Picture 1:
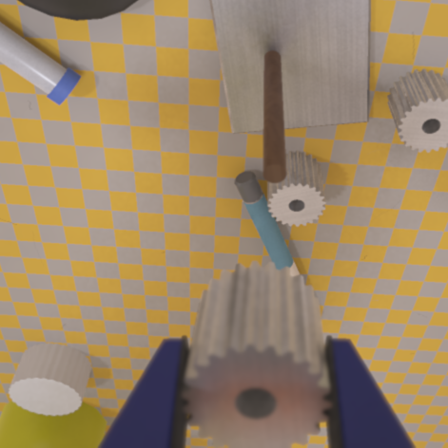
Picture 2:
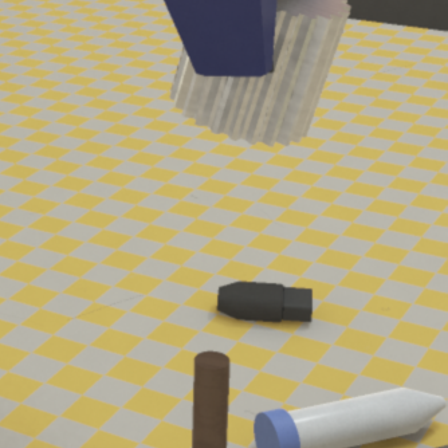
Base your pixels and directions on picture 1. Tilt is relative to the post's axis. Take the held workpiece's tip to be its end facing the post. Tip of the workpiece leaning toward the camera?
No
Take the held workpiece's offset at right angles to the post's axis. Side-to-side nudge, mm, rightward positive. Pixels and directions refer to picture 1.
4 mm
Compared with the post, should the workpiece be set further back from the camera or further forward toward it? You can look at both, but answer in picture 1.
Further back
